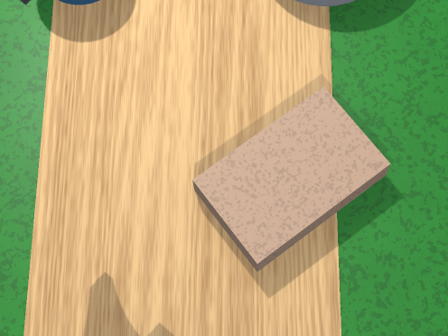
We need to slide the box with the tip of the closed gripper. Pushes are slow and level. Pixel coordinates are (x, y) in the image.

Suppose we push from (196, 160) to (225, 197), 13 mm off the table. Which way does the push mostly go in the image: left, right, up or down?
down

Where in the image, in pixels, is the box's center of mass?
(291, 177)

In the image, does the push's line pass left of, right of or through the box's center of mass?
Left of it

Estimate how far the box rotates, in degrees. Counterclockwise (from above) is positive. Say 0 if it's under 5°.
15
